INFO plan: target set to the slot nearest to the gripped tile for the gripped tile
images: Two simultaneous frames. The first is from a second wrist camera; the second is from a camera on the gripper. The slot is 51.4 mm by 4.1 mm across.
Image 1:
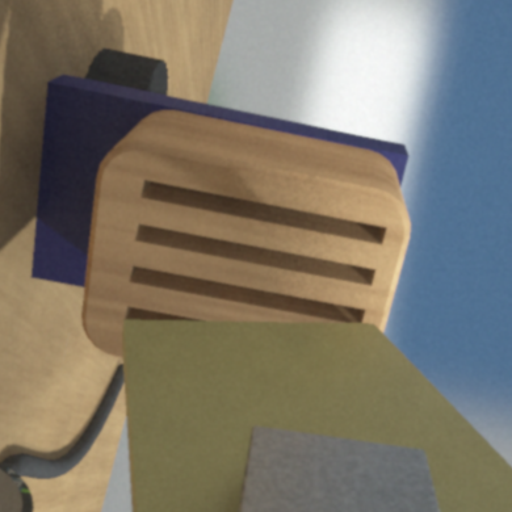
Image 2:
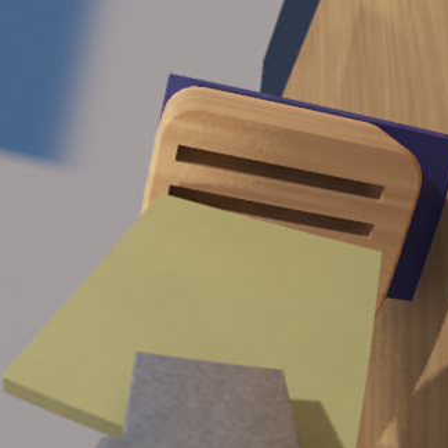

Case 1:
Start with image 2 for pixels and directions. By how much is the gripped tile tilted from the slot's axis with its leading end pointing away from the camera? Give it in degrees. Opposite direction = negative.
-2.1

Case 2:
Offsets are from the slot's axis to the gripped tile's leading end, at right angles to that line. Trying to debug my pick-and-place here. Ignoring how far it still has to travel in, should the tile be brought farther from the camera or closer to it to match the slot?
Farther

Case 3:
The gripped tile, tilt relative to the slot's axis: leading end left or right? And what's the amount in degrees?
Right, 19.2°

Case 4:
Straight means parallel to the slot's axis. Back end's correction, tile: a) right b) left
a

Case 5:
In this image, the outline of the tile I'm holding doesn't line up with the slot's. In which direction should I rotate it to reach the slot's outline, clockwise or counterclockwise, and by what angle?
Clockwise, 2.7°.
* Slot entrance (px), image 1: (248,296)
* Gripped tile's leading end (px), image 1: (254,329)
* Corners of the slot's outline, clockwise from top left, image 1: (131,265), (365,309), (361,325), (129,282)
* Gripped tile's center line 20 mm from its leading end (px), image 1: (278,374)
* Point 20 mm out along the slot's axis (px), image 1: (236,347)
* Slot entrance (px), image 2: (273,213)
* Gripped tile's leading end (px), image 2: (267,229)
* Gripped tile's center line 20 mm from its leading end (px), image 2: (245,277)
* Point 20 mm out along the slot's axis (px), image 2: (283,245)
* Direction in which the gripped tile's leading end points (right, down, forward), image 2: [0.30, -0.33, 0.89]
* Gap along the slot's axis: 12.5 mm
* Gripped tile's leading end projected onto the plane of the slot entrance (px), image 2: (262,210)
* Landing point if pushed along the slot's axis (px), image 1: (260,299)
